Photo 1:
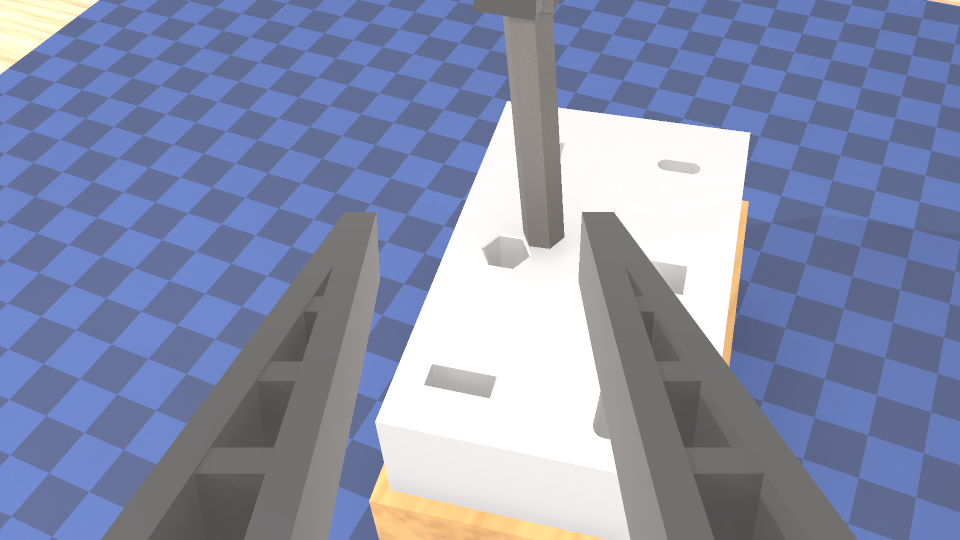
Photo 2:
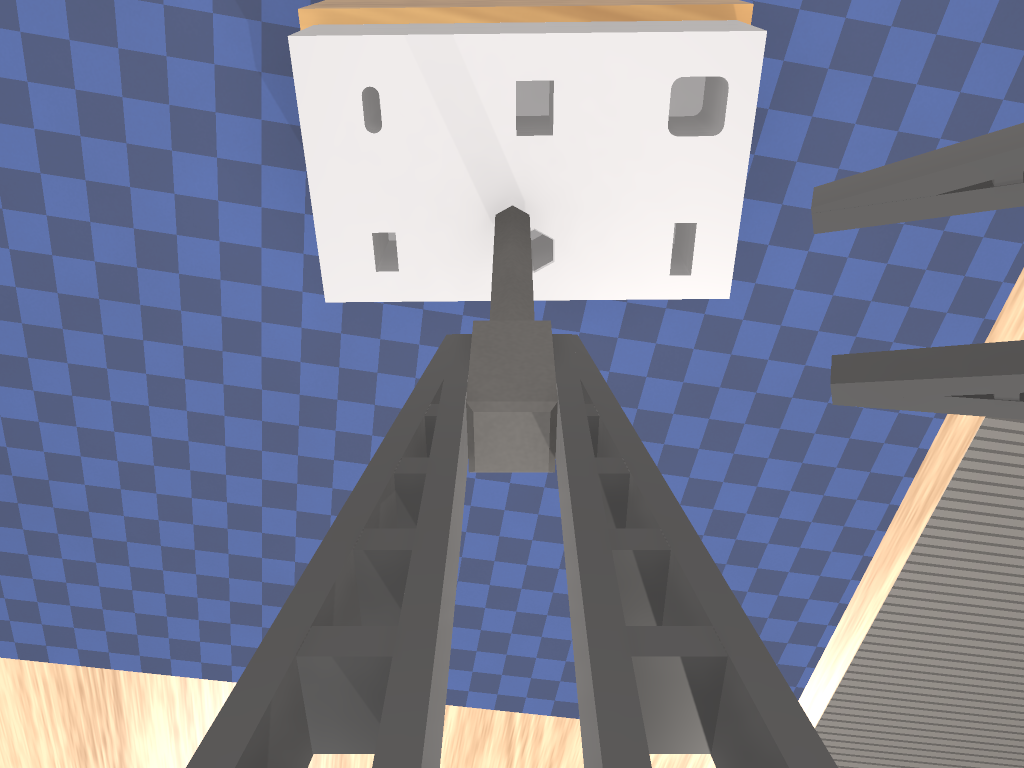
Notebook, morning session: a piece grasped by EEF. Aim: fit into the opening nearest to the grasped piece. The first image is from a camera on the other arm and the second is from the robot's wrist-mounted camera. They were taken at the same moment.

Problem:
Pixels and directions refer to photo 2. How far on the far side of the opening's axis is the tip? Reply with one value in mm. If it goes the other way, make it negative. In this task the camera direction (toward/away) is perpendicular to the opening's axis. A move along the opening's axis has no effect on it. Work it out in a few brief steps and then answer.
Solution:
Photo 2: tip at [512, 224], opening at [534, 251]
Photo 1: tip at [543, 234], opening at [506, 250]
Let g be the gap along the axis, d the offset away from photo 2's camera, and s the offset to the right in photo 2
s ≈ -4.7 mm
In photo 2 it looks -6.3 mm out along the axis: 0.34 g + 0.94 d + 0.04 s = -6.3
In photo 1 it looks 3.1 mm out along the axis: 0.7 g + 0.17 d - 0.7 s = 3.1
Solving: g = 1.4 mm, d = -7.0 mm
=> -7.0
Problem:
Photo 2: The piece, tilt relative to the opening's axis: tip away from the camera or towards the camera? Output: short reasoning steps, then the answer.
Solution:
If it were straight, the piece would be seen about 18° from end-on
It's seen about 22° from end-on
Its tail end leans 22 - 18 = 4° away from the camera, so its tip points towards the camera
=> Towards
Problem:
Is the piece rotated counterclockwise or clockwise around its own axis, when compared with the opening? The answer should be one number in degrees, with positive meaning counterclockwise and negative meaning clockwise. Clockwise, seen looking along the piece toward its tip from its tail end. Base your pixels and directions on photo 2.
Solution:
-1
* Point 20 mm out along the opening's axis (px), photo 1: [503, 179]
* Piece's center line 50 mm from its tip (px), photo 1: [528, 26]
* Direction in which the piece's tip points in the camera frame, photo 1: [0.10, 0.69, 0.72]
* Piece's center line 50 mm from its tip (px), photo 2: [512, 333]
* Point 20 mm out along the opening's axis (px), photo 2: [536, 284]
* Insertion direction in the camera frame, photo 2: [0.00, -0.50, 0.87]
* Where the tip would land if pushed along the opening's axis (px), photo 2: [512, 222]
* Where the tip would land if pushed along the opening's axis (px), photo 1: [543, 239]
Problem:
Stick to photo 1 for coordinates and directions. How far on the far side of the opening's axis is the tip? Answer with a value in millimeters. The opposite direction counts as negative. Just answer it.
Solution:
3.1
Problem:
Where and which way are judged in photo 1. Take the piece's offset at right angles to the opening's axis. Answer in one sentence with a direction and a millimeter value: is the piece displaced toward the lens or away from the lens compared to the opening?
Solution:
It is displaced 3.1 mm away from the lens.
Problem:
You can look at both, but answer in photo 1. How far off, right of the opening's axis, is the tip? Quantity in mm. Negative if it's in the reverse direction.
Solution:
7.9
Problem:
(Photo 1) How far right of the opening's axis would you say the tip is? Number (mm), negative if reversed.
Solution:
7.9
